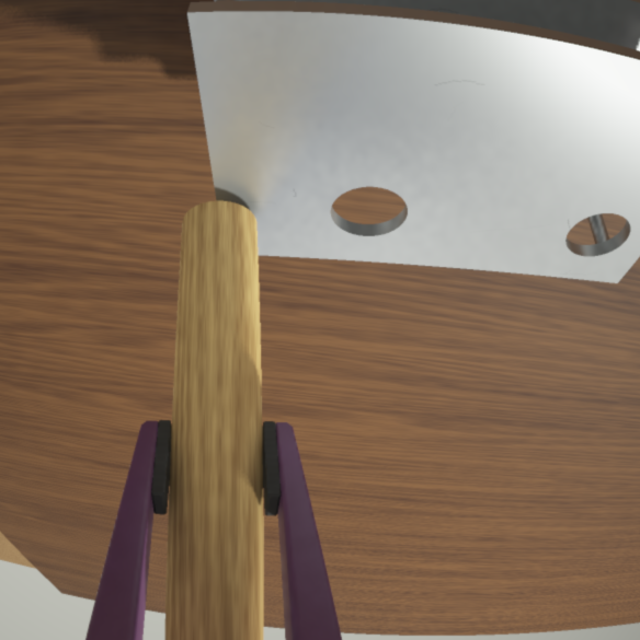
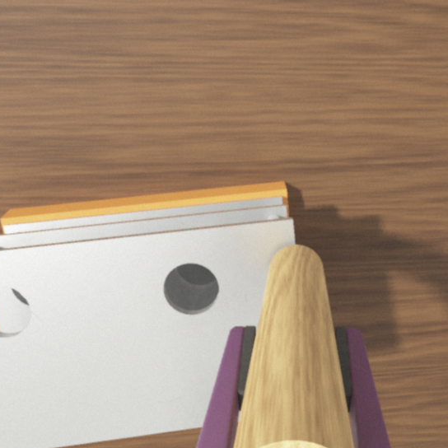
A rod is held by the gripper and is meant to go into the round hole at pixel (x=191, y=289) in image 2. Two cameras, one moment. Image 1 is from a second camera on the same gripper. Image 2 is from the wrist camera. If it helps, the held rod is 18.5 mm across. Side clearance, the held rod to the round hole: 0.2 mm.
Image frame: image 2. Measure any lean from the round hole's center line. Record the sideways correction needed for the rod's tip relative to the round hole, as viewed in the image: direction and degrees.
Left, 6°
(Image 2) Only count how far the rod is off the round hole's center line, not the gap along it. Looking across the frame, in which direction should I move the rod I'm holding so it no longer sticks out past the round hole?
To the left.
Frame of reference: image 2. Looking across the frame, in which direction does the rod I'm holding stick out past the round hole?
To the right.
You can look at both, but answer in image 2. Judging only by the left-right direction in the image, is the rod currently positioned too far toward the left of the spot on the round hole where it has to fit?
No
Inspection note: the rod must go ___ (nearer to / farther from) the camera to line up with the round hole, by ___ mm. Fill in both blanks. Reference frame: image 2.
Farther from, 7.9 mm
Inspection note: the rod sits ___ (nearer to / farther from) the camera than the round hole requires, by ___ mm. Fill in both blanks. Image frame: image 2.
Nearer to, 7.9 mm
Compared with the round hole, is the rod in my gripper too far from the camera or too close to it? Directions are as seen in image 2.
It's too close to the camera.
